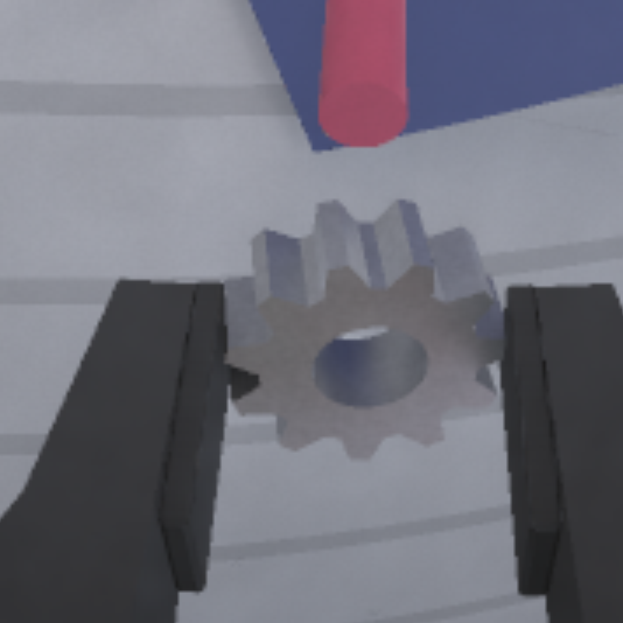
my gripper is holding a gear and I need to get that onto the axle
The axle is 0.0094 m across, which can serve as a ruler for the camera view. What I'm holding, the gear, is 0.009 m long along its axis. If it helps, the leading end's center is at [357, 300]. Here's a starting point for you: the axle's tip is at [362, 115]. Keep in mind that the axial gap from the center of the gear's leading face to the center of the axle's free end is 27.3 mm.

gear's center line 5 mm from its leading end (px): [364, 337]
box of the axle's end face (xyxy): [318, 82, 407, 147]
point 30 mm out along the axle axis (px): [356, 329]
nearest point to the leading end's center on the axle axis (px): [357, 307]
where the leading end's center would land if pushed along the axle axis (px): [362, 109]
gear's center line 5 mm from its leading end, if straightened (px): [356, 342]

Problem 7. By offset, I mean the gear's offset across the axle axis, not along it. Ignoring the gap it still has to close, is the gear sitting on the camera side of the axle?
Yes

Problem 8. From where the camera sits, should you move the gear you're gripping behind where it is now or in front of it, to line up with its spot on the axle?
Behind

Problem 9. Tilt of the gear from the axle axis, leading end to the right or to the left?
left

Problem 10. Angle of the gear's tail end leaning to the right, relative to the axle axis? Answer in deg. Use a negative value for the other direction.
+8

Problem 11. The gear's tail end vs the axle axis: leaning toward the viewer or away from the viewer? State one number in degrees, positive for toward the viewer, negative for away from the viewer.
+8

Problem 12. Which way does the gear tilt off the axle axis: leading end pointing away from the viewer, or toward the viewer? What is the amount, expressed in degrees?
8° away
